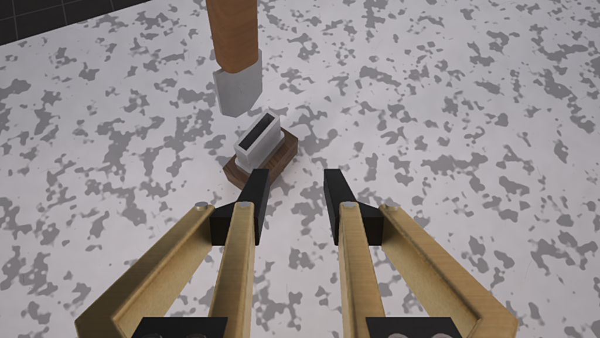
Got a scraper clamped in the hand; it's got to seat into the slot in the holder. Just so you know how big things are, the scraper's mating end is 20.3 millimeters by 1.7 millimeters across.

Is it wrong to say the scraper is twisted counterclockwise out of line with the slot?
Yes
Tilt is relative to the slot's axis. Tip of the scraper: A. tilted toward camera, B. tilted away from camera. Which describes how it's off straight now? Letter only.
A
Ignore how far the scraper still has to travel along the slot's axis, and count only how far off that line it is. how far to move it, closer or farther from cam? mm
farther, 4.8 mm
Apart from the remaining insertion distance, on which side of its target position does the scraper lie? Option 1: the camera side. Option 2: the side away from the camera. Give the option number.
1
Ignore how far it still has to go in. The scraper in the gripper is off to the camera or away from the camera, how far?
To the camera, 4.8 mm.
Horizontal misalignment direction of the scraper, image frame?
left
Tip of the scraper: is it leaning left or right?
Left.
